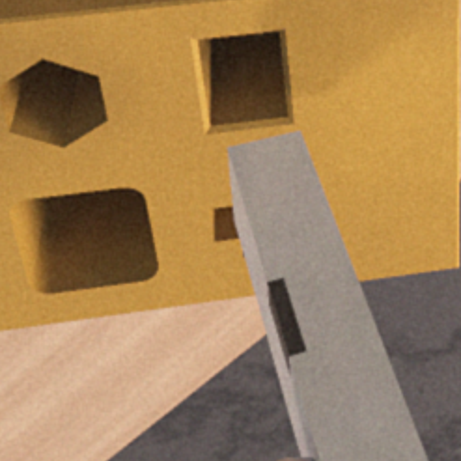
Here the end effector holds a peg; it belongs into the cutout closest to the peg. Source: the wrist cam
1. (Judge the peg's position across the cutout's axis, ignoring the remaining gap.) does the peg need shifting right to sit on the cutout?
no
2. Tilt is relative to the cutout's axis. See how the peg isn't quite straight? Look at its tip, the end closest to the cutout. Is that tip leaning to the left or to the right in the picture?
Left
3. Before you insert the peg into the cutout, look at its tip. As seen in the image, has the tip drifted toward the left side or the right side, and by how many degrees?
The left side, 11 degrees
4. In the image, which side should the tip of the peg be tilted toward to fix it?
Right
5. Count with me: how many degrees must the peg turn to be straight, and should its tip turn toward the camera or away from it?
4 degrees, away from the camera.
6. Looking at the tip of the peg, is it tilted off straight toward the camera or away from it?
Toward
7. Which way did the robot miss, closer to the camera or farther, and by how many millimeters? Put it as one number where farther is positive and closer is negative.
+3.9 mm
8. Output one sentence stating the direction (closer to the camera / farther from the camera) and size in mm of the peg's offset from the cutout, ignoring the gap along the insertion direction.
The peg is 3.9 mm farther from the camera.
